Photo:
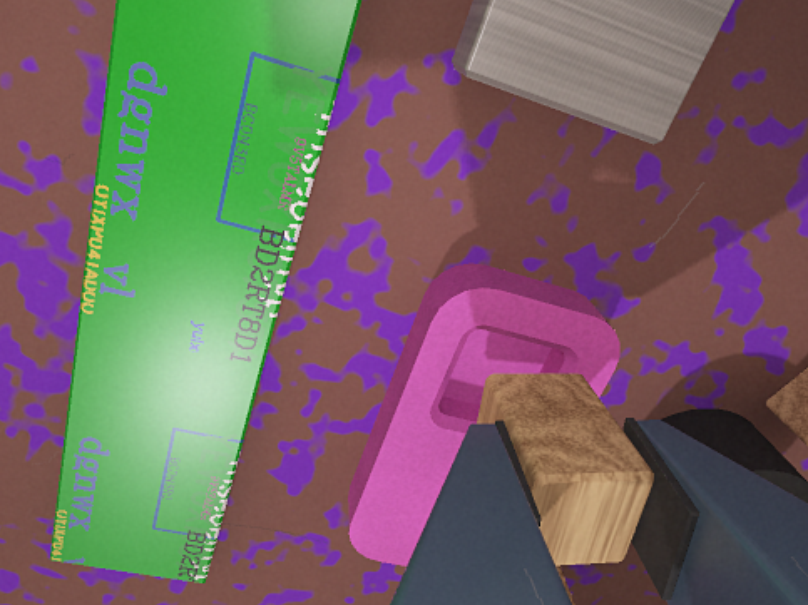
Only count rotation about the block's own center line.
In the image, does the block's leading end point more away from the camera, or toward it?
away
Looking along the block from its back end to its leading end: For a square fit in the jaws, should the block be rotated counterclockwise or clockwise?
counterclockwise
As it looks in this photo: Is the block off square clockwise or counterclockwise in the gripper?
clockwise
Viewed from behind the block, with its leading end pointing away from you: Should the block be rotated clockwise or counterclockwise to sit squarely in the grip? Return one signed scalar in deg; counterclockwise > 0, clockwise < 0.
4
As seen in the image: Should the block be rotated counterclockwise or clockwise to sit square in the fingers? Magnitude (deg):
4° counterclockwise
